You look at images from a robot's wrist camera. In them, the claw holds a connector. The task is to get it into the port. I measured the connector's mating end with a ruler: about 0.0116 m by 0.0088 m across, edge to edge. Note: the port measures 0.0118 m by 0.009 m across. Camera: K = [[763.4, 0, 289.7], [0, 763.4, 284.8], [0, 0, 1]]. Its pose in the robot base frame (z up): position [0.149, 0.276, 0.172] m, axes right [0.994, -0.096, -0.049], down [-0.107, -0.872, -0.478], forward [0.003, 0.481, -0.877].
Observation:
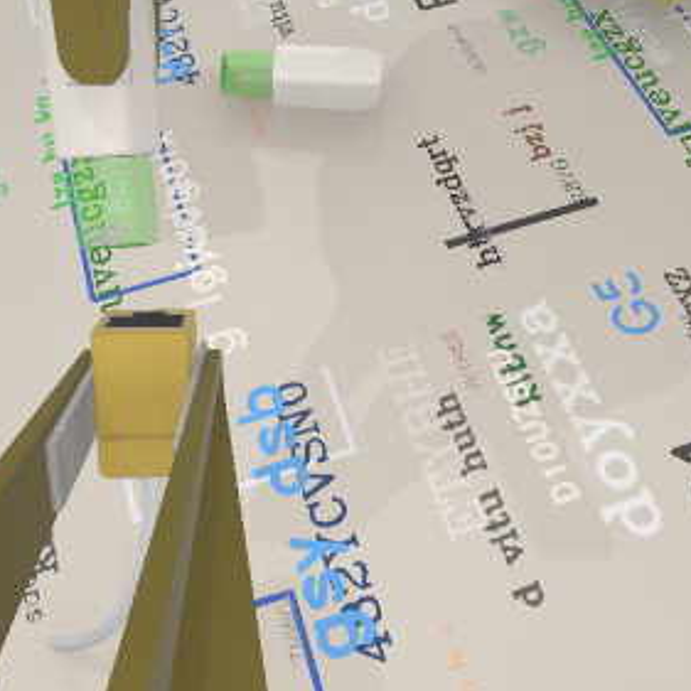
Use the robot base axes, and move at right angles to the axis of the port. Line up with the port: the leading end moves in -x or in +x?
+x

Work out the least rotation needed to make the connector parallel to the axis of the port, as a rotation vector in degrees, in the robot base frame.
[4, 2, -3]

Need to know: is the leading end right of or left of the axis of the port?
Left

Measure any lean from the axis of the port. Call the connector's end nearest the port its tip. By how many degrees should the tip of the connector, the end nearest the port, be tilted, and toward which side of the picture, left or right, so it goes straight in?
3° to the left

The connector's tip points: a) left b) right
b

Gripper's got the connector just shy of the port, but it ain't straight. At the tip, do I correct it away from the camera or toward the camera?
Away

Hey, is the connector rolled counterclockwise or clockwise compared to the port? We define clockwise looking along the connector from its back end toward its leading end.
Clockwise

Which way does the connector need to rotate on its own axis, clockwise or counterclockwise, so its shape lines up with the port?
Counterclockwise

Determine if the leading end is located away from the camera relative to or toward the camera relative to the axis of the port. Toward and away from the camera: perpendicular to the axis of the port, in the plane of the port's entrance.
Away

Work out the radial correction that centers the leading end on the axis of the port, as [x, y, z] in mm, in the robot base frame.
[5.7, -8.6, 8.5]

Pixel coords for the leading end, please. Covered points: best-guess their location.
(119, 245)

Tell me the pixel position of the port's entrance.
(145, 321)

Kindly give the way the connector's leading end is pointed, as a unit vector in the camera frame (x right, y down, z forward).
[0.07, 0.98, 0.16]

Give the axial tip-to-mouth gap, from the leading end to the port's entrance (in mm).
9.9 mm

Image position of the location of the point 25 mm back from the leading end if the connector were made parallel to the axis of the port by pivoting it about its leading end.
(111, 94)

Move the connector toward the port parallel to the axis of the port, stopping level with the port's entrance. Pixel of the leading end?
(123, 301)
